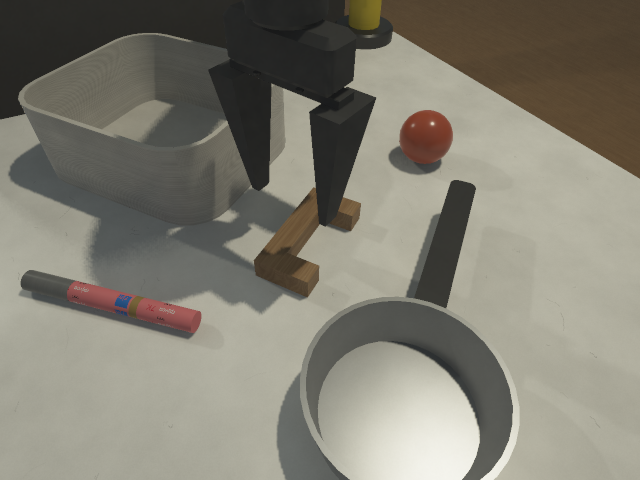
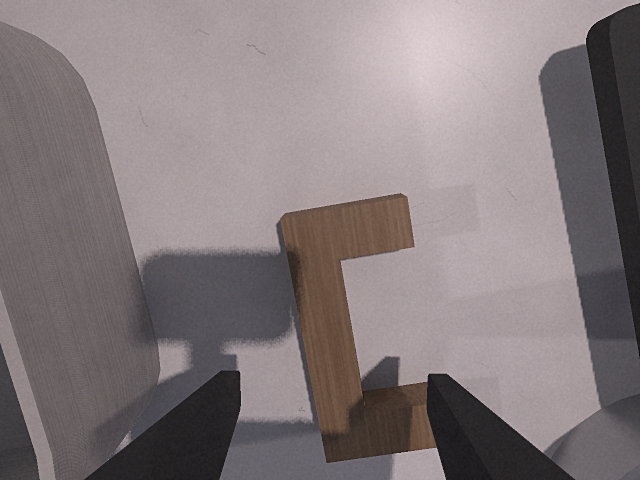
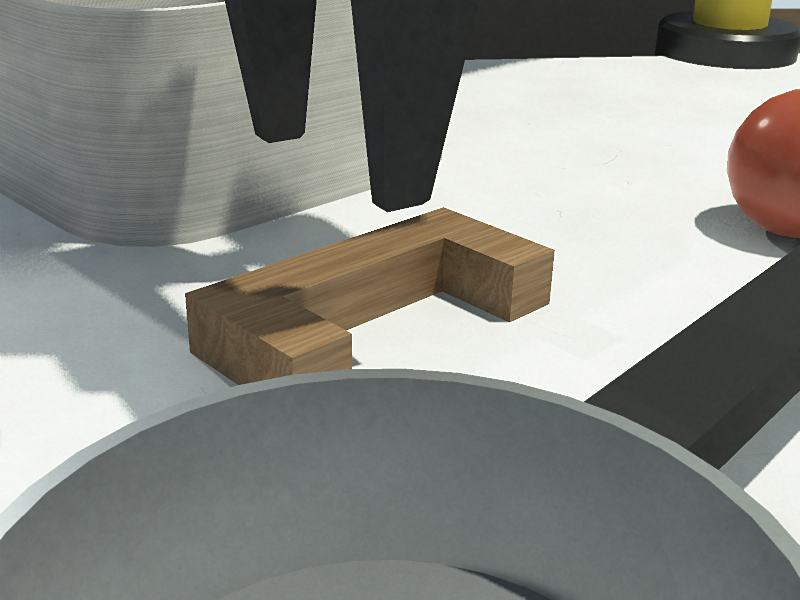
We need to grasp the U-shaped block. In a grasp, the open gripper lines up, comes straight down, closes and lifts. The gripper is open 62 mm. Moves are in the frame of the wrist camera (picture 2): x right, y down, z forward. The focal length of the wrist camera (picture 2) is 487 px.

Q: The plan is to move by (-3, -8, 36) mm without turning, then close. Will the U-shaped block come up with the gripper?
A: Yes

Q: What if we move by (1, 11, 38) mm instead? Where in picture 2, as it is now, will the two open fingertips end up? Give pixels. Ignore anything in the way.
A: (257, 387) and (408, 390)
